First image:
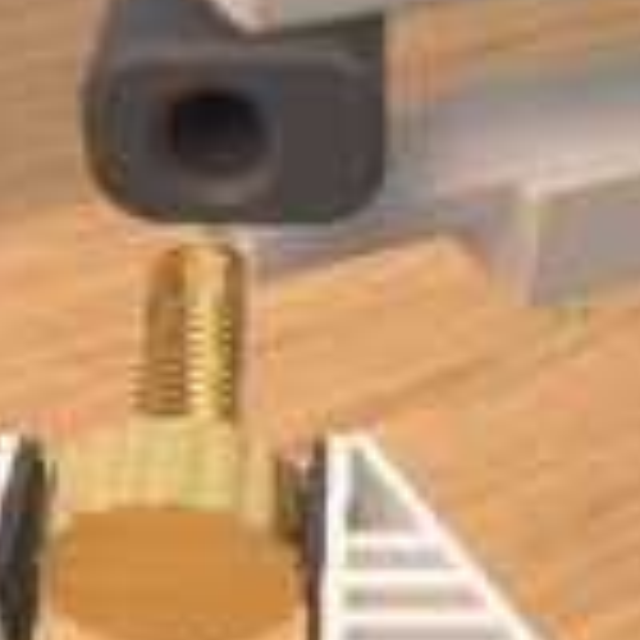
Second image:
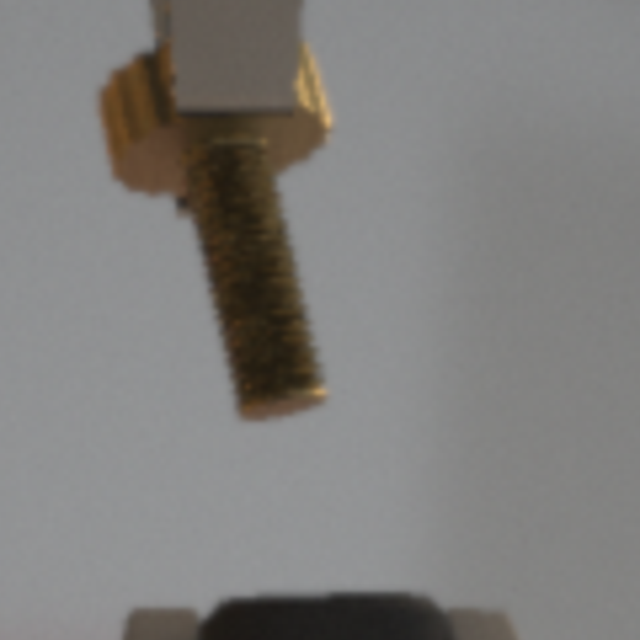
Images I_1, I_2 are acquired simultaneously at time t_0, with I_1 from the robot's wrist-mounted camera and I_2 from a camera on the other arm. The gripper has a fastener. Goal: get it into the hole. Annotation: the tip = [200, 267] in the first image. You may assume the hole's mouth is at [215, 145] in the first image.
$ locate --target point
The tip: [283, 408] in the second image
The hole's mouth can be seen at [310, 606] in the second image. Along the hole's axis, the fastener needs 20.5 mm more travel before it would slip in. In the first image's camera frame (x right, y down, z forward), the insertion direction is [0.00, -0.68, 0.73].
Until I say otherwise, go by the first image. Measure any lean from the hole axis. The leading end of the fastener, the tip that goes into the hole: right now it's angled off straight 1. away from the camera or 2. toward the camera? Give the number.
2

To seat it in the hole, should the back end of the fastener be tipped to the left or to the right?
left

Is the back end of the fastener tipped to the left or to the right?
right

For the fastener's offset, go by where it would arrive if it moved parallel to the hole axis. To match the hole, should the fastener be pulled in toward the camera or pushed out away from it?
Pulled in

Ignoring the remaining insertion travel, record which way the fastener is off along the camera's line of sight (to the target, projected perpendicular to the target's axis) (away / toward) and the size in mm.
Away, 2.0 mm
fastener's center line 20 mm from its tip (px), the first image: [186, 420]
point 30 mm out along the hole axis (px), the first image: [190, 305]
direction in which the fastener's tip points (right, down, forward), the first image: [-0.01, -0.81, 0.59]
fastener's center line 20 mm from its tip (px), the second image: [241, 230]
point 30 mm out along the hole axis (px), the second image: [300, 320]
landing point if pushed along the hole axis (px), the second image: [290, 606]
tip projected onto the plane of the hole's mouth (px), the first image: [216, 162]

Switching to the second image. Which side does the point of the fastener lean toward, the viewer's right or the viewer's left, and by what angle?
The viewer's right, 11°
